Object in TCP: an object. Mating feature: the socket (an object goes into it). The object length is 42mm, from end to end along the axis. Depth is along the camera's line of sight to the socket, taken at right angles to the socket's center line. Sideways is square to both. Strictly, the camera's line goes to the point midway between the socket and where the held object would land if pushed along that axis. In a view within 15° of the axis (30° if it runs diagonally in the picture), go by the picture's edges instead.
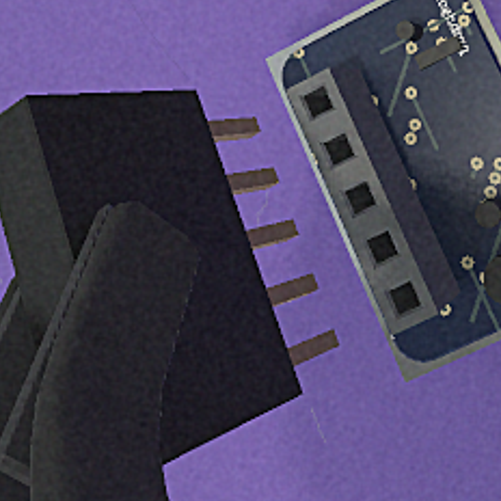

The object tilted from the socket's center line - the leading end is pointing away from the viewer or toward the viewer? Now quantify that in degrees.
Toward, 14 degrees

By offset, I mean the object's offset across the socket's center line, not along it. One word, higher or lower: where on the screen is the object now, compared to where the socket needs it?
lower

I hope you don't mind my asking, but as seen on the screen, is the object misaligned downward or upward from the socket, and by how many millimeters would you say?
Downward, 0.9 mm

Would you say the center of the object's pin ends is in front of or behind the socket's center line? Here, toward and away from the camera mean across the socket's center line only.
Behind

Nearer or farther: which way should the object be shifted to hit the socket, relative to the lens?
Nearer

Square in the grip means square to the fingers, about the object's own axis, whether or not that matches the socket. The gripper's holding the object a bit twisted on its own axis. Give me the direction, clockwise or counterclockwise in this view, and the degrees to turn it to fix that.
Counterclockwise, 3°

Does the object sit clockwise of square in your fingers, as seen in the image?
Yes

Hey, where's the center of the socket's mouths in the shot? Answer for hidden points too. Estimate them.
(359, 197)

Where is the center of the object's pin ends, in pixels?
(289, 230)

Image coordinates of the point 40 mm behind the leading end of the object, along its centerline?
(62, 287)

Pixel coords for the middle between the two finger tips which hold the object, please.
(110, 255)

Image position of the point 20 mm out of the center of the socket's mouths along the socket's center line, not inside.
(310, 215)

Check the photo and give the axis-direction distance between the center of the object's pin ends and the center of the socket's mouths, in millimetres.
9.0 mm

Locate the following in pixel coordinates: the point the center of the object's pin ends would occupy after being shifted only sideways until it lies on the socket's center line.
(339, 205)

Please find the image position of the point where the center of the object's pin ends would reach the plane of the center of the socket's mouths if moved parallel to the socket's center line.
(312, 221)
